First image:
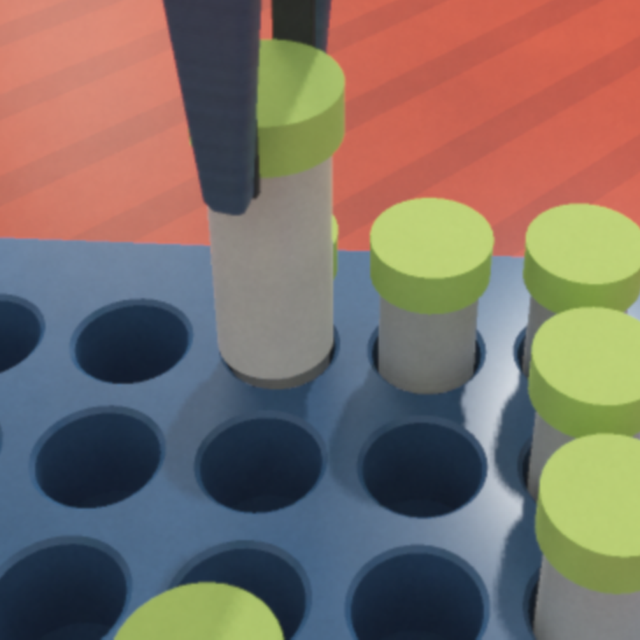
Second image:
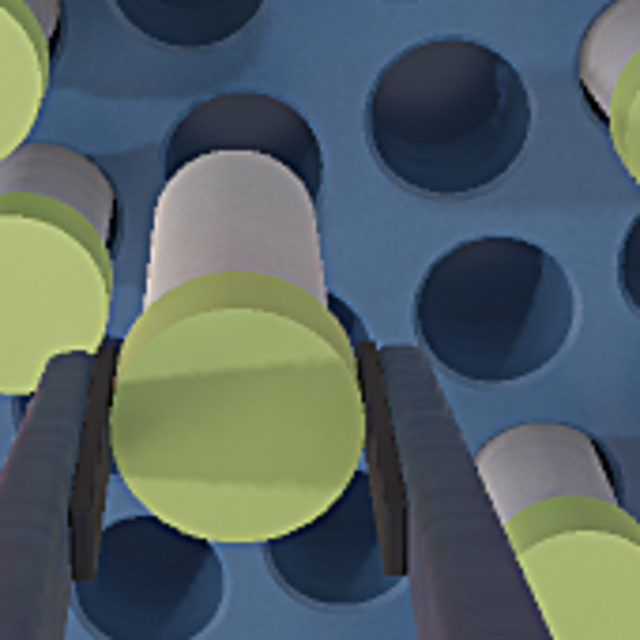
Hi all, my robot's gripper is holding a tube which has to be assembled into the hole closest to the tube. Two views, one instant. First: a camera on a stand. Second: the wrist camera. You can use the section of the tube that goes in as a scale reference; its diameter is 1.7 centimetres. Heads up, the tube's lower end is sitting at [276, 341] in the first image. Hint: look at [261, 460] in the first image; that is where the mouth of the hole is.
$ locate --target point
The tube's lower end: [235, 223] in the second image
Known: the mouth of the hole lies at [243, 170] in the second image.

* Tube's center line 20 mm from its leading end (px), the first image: [271, 239]
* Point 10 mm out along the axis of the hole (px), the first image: [258, 417]
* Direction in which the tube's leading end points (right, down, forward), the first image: [-0.06, 0.82, 0.57]
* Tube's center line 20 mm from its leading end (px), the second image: [235, 296]
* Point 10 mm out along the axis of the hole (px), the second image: [244, 198]
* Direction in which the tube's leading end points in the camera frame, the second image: [0.00, -0.24, 0.97]
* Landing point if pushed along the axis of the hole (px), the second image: [234, 147]
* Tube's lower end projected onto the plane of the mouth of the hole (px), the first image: [281, 459]
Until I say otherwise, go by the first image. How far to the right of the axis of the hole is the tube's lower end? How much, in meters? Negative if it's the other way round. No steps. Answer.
0.0032
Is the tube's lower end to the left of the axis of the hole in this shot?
No
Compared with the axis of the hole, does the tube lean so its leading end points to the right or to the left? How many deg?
0 degrees
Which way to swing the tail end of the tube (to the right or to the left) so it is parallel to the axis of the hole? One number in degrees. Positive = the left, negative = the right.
0
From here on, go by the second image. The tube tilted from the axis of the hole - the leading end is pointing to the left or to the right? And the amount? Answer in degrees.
0 degrees
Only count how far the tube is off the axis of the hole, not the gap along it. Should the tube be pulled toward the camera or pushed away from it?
pushed
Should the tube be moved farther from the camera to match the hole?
Yes
